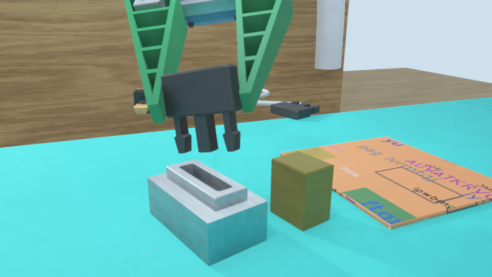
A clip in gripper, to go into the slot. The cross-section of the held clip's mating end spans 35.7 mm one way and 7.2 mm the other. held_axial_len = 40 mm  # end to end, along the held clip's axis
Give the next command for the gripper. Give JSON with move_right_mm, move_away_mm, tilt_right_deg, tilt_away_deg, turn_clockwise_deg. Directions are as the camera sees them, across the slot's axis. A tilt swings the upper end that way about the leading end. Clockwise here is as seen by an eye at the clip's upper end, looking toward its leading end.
{"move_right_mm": -2.5, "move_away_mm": -1.5, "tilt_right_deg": 6, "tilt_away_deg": -11, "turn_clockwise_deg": 25}
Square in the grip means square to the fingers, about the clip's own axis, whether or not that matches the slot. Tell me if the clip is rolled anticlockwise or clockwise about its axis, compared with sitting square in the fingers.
clockwise
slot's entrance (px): (204, 176)
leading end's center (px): (208, 151)
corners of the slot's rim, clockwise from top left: (178, 166), (192, 163), (233, 186), (218, 191)
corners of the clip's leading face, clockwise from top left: (178, 153), (186, 150), (240, 148), (233, 151)
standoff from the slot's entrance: 12.5 mm
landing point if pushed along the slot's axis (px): (209, 174)
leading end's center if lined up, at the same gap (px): (203, 152)
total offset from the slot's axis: 2.9 mm
